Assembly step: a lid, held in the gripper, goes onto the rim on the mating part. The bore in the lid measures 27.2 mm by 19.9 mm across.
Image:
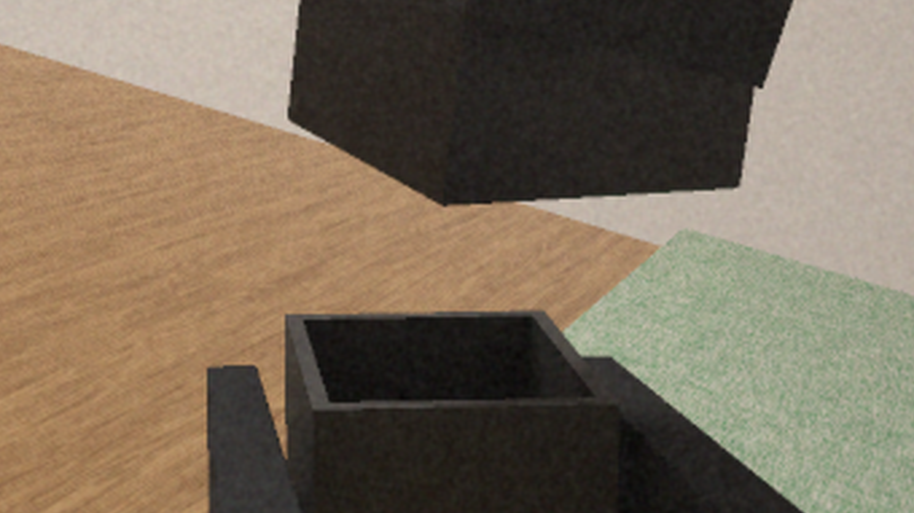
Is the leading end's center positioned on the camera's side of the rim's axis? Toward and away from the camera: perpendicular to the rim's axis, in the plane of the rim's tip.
yes
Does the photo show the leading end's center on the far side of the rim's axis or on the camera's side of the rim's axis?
camera's side
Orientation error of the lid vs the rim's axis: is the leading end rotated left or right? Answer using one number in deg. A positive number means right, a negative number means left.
-6
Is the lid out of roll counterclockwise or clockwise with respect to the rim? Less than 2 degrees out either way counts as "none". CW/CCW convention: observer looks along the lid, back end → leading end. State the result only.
counterclockwise
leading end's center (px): (503, 154)
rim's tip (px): (438, 355)
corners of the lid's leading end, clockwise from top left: (286, 121), (547, 115), (739, 189), (441, 208)
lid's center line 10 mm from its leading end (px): (517, 42)
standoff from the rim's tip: 20.7 mm
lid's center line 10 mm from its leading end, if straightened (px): (505, 42)
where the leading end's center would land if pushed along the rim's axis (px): (498, 378)
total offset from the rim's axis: 6.3 mm
